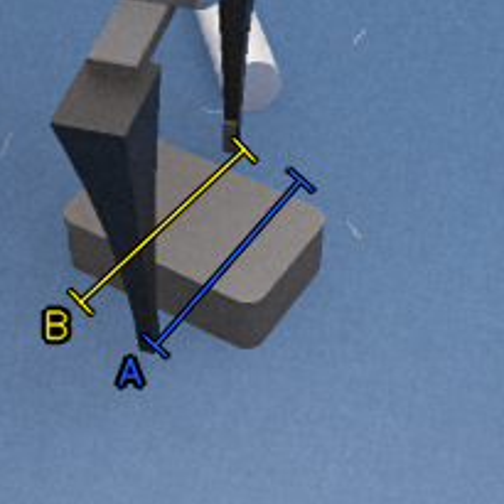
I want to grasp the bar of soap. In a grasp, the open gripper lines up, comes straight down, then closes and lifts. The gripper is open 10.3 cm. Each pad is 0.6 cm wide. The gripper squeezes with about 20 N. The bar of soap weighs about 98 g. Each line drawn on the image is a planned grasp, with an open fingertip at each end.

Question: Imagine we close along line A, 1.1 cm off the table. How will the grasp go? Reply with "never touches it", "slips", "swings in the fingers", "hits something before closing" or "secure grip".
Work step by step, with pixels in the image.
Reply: Open fingertips: (155, 345) and (300, 180)
Way in: clear.
The fingers overlap it by 1.4 cm from their tips.
Width at the pads: 5.5 cm
Once gripped, the pads press on it head-on.
Weight: about 98 g
Center of mass: (195, 238), 1.7 cm horizontally from the middle of where it's gripped
The pads can hold that.
Answer: secure grip
